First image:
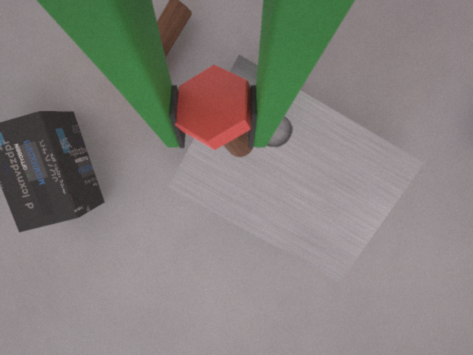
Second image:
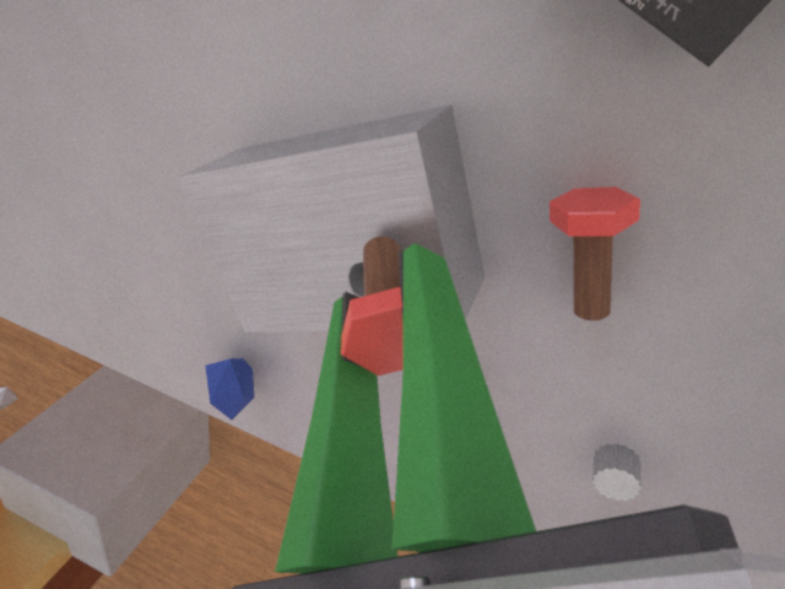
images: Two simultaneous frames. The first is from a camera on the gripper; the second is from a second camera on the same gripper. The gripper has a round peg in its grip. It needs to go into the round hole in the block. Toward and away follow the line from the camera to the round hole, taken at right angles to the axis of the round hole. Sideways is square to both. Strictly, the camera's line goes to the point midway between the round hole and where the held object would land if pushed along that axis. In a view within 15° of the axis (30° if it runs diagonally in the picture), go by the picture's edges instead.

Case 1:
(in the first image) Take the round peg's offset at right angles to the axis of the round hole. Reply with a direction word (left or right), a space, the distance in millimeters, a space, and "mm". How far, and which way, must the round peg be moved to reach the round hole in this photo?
right 14.3 mm

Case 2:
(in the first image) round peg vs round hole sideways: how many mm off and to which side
14.3 mm, left

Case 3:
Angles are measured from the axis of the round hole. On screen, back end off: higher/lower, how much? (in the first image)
Higher, 23°

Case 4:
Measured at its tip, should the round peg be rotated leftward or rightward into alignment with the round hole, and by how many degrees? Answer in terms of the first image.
Leftward, 11°

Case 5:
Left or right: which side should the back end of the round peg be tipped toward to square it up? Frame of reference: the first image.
Right

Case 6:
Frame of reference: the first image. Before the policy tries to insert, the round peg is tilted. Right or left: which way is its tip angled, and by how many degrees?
Right, 11 degrees

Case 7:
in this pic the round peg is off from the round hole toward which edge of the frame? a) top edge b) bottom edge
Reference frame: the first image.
b
